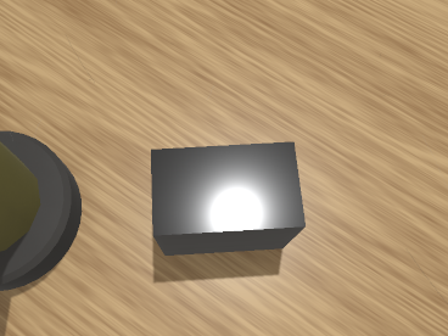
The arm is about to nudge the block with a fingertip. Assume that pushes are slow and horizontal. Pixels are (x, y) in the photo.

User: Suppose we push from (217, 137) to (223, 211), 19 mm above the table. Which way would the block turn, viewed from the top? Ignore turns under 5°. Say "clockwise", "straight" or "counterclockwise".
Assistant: straight

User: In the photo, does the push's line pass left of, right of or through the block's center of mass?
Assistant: Through it

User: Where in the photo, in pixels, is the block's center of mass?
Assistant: (223, 204)
